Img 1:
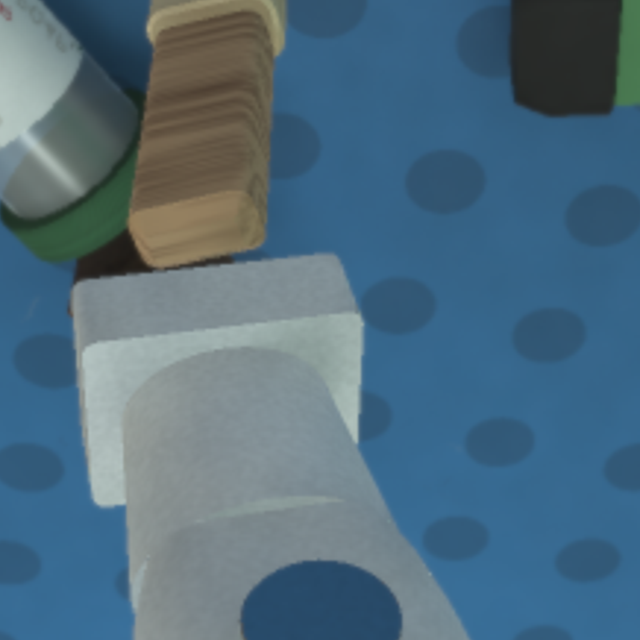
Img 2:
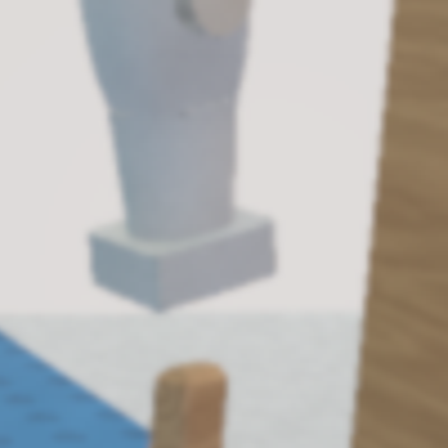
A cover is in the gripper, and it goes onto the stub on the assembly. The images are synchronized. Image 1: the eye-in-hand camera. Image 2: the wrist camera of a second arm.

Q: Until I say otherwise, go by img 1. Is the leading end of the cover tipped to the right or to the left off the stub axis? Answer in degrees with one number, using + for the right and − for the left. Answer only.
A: -12.3
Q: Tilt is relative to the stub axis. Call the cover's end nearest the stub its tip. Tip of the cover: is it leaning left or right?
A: Left.
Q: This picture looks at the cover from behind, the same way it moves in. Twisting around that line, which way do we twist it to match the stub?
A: Counterclockwise.
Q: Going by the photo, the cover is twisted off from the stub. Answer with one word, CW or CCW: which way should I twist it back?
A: CCW
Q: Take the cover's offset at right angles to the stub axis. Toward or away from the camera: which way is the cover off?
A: Away from the camera
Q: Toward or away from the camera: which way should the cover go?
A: Toward the camera
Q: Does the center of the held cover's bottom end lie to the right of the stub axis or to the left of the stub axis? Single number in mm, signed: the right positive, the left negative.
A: +2.2
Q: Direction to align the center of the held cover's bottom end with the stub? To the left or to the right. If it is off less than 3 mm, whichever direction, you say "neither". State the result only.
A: neither
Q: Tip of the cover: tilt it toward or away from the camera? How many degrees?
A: Toward, 4.6°
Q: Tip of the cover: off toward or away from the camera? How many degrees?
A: Away, 4.6°
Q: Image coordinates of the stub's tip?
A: [195, 242]
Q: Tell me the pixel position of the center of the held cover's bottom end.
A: [209, 346]
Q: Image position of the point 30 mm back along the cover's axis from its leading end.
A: [271, 579]
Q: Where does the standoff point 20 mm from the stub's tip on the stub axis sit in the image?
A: [182, 381]
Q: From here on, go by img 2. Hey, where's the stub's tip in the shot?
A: [193, 365]
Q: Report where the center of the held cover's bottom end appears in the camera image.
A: [184, 279]
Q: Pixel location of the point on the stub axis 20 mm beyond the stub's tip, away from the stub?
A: [202, 244]
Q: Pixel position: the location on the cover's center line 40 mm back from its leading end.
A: [168, 34]
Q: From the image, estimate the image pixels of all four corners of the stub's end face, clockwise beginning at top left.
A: [167, 367], [199, 359], [218, 363], [186, 371]
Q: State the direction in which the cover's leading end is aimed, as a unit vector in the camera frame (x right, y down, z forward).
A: [0.05, 0.94, 0.34]
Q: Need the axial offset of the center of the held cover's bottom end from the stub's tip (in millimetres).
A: 14.0 mm
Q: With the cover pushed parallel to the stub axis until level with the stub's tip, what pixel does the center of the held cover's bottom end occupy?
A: [178, 364]
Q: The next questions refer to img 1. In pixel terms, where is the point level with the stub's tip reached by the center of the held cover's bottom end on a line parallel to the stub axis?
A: [217, 252]
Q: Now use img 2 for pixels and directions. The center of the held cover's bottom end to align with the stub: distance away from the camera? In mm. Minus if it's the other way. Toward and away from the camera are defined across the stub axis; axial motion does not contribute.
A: +0.3
